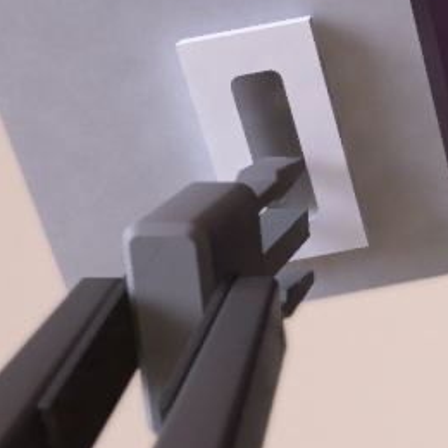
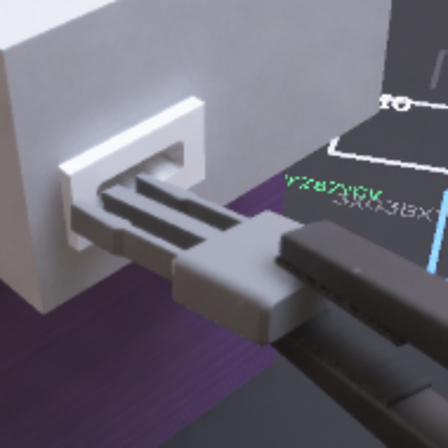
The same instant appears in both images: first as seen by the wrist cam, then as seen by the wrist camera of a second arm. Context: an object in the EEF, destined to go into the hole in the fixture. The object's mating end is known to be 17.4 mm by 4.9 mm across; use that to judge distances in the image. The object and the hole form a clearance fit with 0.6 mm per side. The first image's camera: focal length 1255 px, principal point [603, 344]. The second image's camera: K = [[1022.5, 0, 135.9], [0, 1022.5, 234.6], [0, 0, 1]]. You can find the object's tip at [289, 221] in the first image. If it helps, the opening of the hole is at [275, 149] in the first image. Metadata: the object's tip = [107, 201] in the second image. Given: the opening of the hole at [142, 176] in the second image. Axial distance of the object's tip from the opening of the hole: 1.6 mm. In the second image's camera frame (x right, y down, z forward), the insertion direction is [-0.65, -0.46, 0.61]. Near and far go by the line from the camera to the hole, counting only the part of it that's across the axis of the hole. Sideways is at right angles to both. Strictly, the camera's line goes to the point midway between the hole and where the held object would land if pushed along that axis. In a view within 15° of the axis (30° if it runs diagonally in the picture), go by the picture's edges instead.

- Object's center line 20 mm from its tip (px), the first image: [240, 271]
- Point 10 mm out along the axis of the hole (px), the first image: [262, 174]
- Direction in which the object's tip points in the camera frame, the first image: [0.03, -0.36, 0.93]
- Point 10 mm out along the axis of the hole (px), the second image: [183, 203]
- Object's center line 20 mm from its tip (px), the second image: [202, 244]
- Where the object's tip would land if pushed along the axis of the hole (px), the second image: [101, 196]
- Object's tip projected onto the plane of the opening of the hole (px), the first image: [291, 217]

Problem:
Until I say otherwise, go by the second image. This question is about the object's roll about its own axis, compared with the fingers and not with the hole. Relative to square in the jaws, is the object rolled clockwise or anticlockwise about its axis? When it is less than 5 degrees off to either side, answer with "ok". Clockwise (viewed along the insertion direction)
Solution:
ok

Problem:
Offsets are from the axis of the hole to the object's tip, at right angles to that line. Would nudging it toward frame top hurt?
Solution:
No

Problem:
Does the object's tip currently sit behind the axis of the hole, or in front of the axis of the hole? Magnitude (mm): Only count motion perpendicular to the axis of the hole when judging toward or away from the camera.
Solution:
In front, 6 mm

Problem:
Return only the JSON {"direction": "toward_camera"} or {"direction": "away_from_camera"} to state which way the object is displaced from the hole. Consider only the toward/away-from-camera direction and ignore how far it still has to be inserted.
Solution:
{"direction": "toward_camera"}

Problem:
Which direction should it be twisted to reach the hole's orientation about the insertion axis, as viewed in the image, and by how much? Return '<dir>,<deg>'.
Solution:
counterclockwise,10
